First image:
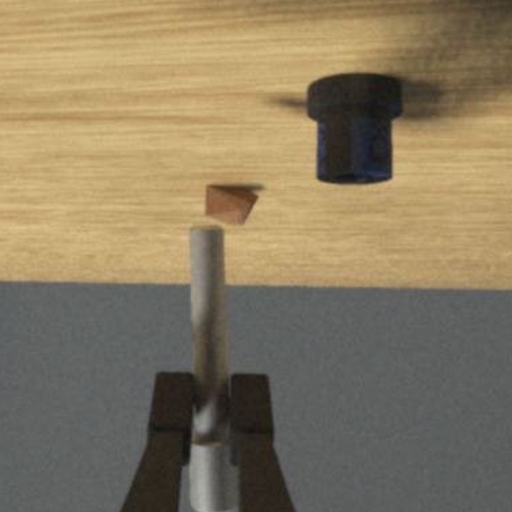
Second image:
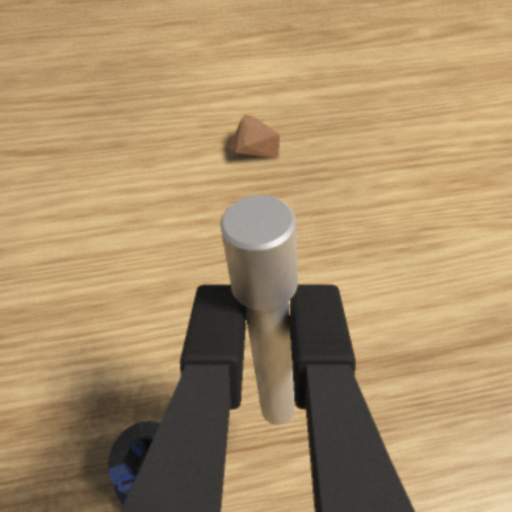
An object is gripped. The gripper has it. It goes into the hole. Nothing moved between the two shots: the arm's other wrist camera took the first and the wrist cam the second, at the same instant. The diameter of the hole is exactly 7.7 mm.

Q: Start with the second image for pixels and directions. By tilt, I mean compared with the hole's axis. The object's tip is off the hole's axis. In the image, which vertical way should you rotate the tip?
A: Up
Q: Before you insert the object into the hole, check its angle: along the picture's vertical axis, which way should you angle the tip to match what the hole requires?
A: Up
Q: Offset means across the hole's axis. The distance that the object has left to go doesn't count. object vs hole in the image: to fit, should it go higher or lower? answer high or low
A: low
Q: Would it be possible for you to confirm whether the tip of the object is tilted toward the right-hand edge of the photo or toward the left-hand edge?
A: It is tilted toward the right-hand edge.
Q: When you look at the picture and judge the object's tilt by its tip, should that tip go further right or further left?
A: The tip should go further left.
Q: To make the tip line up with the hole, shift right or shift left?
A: left
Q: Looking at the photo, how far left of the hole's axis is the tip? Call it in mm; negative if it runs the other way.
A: -29.0
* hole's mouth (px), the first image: [354, 178]
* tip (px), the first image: [206, 225]
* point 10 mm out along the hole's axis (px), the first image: [354, 228]
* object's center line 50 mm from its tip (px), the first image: [214, 468]
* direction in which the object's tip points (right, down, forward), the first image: [-0.03, -1.00, -0.01]
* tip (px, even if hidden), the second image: [278, 409]
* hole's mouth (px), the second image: [143, 457]
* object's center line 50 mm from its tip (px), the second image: [261, 255]
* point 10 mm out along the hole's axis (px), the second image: [133, 446]
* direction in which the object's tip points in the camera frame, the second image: [0.06, 0.73, 0.69]
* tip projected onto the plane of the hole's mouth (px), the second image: [277, 421]
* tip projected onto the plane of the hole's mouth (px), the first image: [207, 180]
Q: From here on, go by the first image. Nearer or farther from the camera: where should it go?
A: nearer
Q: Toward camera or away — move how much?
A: 4.6 mm toward the camera.
